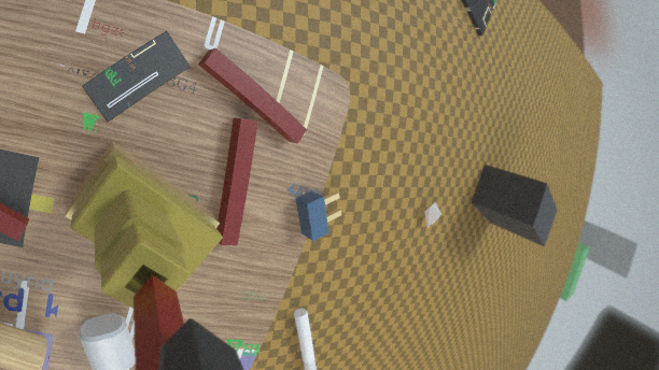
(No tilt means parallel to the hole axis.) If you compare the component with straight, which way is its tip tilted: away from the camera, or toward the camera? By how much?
Away from the camera, 5 degrees
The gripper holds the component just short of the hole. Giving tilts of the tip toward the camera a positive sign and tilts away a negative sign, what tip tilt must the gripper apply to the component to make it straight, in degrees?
+5°
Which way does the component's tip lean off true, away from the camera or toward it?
Away
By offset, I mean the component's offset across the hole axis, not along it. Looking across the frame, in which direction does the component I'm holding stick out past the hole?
To the right.
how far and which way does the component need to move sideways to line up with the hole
1.8 mm left
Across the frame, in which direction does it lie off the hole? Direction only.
right
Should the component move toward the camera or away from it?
toward
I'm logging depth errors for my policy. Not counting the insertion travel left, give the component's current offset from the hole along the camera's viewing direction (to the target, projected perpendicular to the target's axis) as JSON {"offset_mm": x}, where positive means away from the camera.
{"offset_mm": 2.9}
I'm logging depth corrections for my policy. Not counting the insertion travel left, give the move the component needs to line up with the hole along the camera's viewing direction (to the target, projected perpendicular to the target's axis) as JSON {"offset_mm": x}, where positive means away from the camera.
{"offset_mm": -2.9}
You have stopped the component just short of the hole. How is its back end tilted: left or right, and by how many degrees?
Left, 4°
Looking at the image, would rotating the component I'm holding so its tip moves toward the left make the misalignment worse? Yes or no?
No
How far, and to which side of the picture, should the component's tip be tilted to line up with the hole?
4° to the left
